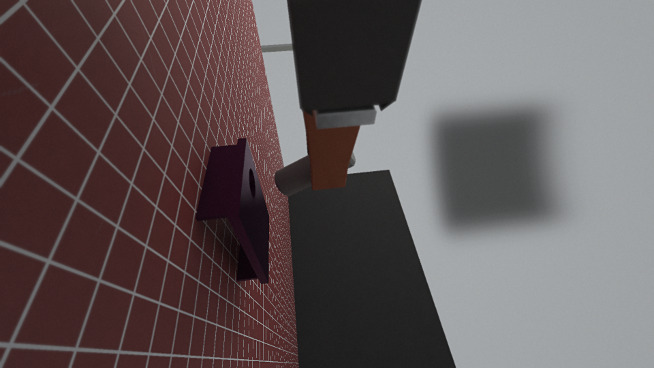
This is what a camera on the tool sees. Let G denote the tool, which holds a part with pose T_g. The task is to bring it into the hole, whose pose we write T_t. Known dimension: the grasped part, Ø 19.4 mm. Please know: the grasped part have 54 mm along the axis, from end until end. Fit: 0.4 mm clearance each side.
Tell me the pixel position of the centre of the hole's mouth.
(252, 183)
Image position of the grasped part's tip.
(281, 184)
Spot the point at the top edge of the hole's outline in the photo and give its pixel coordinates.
(250, 168)
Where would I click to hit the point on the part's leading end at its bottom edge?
(285, 194)
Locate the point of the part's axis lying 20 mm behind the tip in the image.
(305, 172)
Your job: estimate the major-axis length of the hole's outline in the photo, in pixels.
30 px
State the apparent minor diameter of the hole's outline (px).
6 px
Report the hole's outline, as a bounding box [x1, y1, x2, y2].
[248, 168, 255, 198]
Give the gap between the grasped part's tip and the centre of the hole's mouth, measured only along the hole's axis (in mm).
18.8 mm
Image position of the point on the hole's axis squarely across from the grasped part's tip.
(280, 180)
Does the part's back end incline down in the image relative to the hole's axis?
No
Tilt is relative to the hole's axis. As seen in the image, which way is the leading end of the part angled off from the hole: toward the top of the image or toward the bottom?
bottom
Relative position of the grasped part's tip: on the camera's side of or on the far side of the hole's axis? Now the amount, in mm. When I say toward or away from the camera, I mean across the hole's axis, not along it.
Can't tell exactly from this view: somewhere between 8.0 mm to the camera's side and 7.0 mm to the far side. I'd look again from closer, or from another side.
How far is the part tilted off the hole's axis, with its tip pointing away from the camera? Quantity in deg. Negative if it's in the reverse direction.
22
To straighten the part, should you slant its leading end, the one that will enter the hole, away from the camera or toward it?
toward
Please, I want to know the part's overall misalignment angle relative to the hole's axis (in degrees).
29°
